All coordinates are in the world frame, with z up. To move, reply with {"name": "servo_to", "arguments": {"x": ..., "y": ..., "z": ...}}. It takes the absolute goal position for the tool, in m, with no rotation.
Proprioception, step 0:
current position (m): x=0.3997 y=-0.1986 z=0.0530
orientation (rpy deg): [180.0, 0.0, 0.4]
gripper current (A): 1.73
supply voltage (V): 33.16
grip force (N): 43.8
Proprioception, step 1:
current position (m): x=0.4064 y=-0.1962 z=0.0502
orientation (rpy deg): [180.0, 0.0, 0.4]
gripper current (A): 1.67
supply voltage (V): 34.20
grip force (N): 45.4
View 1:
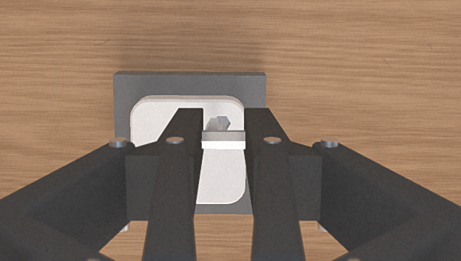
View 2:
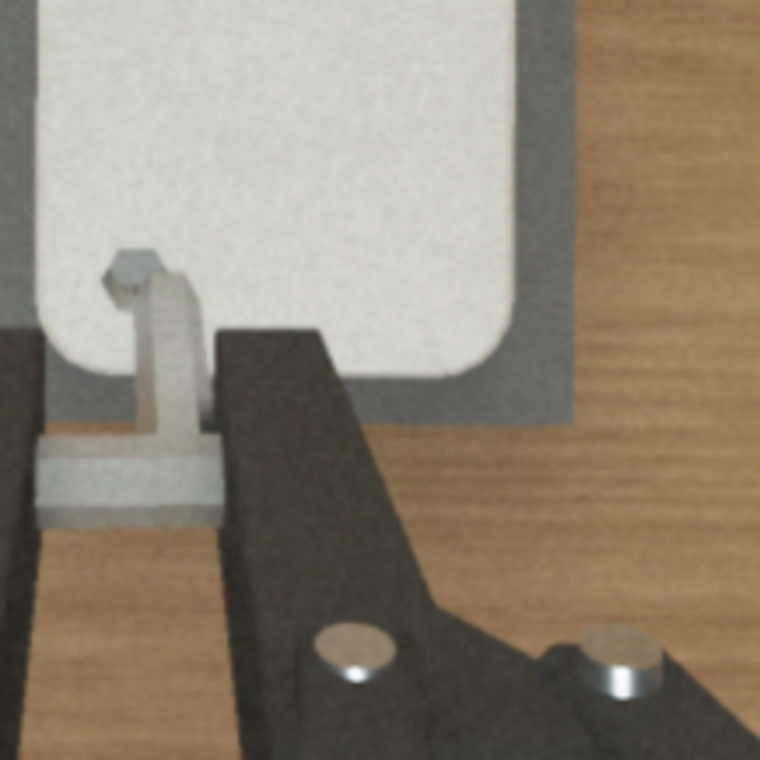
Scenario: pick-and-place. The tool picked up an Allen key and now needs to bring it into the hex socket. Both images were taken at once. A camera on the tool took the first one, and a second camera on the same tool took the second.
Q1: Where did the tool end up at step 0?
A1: x=0.3997 y=-0.1986 z=0.0530
